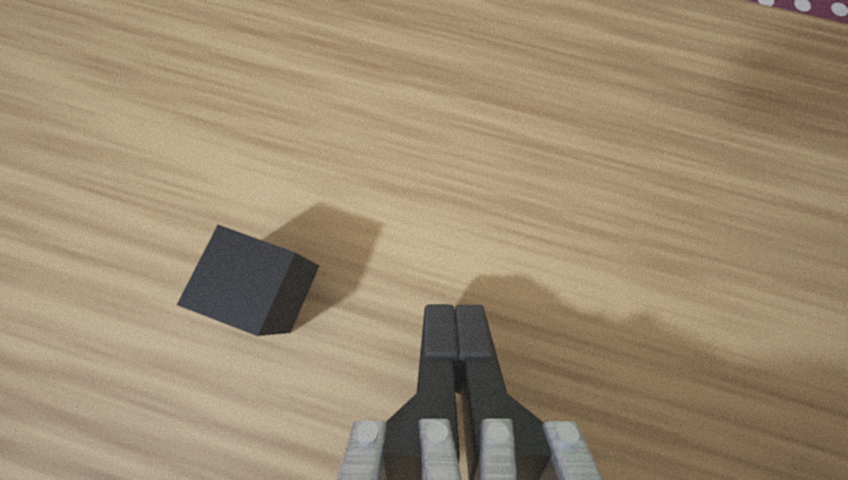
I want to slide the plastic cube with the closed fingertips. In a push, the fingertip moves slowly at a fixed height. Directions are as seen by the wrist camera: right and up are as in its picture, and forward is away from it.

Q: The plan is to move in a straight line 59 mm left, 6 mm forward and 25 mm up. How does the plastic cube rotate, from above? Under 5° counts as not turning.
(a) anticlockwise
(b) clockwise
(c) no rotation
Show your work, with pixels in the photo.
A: The push goes from [452, 324] to [279, 246].
In the photo, it goes mostly left.
The center of mass is at [256, 282].
The push's line passes above the center of mass.
Pushing left, above the center of mass, turns it counterclockwise.
Answer: a

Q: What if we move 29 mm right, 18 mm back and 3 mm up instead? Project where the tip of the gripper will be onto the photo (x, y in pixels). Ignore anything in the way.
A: [566, 329]

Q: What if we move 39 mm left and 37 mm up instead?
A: [333, 212]

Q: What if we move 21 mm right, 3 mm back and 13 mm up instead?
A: [518, 285]

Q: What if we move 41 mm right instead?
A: [577, 324]
